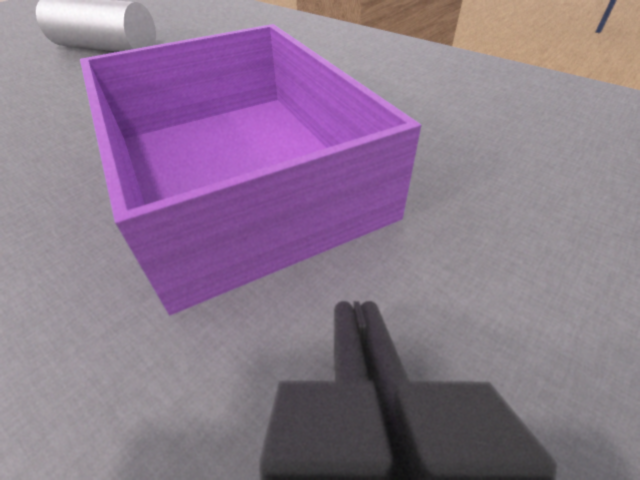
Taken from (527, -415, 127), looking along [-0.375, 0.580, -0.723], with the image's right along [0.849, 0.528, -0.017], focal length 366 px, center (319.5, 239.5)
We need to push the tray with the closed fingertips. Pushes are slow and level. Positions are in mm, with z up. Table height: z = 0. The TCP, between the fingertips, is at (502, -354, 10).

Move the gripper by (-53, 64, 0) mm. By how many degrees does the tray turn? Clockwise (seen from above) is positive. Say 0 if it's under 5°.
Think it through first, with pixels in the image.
The push goes from (356, 333) to (323, 187).
In the image, it goes mostly up.
The center of mass is at (236, 147). Projected to the push's height, it's at (238, 160).
The push's line passes right of the center of mass.
Pushing up, right of the center of mass, turns it counterclockwise.
Answer: -14
